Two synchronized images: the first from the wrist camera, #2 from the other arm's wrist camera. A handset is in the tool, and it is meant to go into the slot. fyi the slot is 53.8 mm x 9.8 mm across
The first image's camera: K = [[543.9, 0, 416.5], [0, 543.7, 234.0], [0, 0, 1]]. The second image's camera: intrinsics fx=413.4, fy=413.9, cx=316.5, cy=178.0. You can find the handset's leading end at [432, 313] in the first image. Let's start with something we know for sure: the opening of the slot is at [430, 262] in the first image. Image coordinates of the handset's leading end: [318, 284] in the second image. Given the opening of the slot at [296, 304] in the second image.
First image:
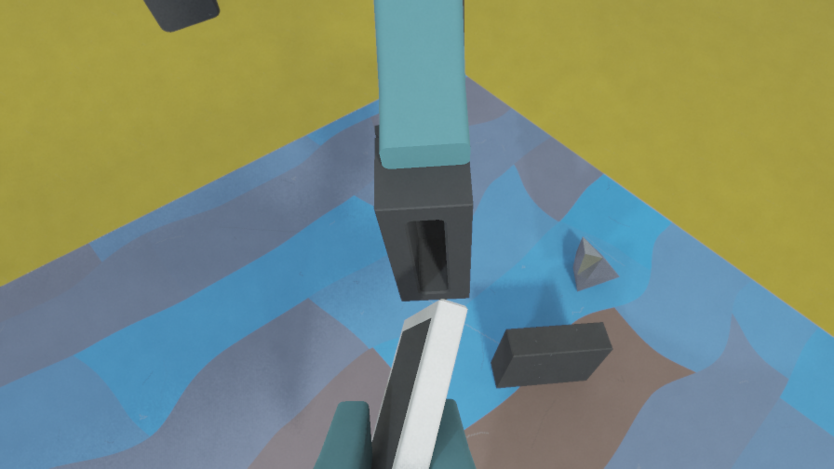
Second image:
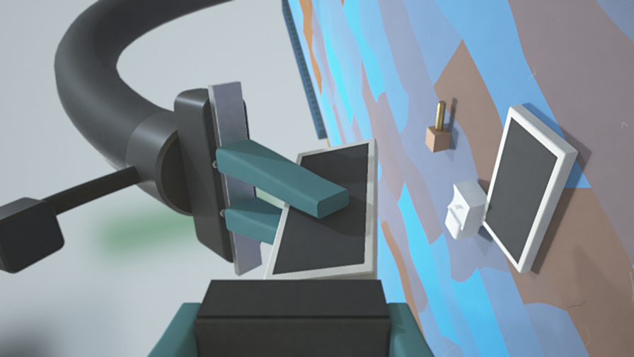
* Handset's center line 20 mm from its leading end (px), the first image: [415, 378]
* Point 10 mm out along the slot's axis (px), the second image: [297, 289]
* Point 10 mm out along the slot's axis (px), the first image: [431, 293]
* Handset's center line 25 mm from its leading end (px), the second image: [324, 243]
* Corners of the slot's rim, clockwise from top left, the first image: [406, 222], [444, 220], [448, 292], [420, 293]
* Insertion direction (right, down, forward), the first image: [-0.03, -0.90, 0.44]
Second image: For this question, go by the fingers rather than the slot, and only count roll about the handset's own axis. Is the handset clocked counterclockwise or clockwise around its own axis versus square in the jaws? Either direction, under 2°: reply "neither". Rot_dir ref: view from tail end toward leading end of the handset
Clockwise
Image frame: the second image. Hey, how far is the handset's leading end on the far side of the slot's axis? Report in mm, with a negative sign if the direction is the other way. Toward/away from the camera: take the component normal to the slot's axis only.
-1
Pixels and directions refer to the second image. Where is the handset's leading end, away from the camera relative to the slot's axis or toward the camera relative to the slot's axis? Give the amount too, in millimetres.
1 mm toward
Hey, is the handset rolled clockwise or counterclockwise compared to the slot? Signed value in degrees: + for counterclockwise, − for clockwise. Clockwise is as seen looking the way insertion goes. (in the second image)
-17
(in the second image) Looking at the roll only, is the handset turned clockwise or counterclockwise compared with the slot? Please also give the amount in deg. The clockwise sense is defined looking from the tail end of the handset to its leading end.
17° clockwise
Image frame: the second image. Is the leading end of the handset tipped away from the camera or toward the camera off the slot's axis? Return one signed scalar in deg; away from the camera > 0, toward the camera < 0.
18
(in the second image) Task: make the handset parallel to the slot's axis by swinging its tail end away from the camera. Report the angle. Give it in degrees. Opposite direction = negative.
18
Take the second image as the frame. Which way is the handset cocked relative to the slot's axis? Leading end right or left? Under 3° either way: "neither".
Left
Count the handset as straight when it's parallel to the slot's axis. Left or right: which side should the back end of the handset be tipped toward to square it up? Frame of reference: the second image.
Left
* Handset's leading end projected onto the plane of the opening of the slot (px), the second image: [318, 303]
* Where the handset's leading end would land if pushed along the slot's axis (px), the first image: [430, 273]
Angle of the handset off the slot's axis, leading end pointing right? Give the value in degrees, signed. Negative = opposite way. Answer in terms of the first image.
17
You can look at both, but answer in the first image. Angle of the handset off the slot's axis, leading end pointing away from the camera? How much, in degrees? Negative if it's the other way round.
-8
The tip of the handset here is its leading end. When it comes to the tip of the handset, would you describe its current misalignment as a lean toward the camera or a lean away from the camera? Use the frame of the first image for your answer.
Toward
